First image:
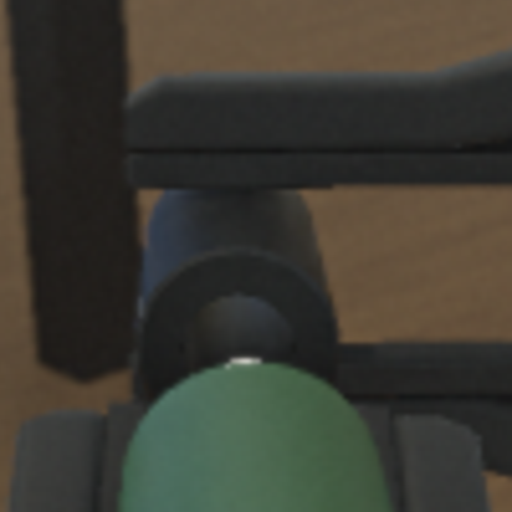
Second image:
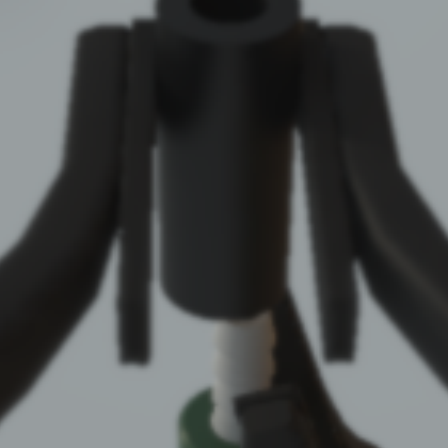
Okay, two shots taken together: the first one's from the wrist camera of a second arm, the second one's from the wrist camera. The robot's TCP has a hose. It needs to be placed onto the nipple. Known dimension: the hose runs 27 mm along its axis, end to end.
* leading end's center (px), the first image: (238, 349)
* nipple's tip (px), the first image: (245, 398)
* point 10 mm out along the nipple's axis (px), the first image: (241, 348)
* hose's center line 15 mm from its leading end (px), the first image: (233, 283)
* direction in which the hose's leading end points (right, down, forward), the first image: [0.03, 0.17, -0.99]
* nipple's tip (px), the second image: (244, 310)
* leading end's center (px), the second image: (224, 279)
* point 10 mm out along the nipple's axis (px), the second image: (247, 218)
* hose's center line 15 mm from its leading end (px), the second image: (226, 133)
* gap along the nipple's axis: 3 mm
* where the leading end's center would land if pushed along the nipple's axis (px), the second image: (223, 308)
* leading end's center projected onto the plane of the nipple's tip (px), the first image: (239, 365)
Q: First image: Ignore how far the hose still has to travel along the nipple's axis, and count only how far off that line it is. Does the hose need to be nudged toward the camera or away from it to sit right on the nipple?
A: Away from it
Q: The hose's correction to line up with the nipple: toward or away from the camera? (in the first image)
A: Away
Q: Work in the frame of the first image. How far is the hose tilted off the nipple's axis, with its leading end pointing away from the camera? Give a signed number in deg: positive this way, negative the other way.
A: 0
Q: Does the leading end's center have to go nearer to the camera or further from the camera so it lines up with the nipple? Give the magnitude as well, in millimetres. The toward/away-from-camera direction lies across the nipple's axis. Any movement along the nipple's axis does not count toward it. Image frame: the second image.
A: 0 mm
